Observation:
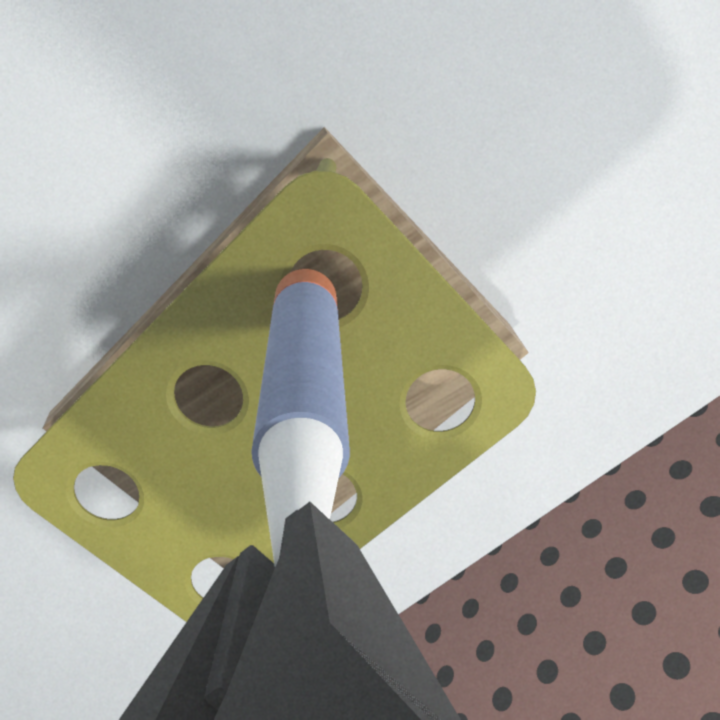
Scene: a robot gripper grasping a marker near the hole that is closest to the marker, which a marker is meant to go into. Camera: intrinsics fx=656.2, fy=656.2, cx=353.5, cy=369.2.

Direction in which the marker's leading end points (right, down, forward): [-0.05, -0.45, 0.89]
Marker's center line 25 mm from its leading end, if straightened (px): (297, 330)
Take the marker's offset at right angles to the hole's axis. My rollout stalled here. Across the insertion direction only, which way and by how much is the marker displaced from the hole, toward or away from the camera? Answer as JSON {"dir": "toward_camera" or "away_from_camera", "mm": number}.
{"dir": "away_from_camera", "mm": 3.1}
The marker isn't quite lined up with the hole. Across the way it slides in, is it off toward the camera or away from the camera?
away
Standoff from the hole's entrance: 0.7 mm
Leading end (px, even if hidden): (305, 297)
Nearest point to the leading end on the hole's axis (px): (324, 288)
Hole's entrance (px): (324, 287)
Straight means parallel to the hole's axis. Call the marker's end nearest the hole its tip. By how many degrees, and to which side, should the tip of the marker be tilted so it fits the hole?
3.8° to the right
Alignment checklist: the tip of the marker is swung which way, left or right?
left
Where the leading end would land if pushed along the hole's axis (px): (305, 296)
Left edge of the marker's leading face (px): (279, 292)
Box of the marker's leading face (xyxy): [279, 271, 331, 321]
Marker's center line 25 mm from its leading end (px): (304, 337)
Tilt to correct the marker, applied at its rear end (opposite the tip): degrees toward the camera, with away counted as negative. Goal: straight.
3.0°
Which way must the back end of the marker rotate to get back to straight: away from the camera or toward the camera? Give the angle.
Toward the camera, 3.0°
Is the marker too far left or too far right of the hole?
left
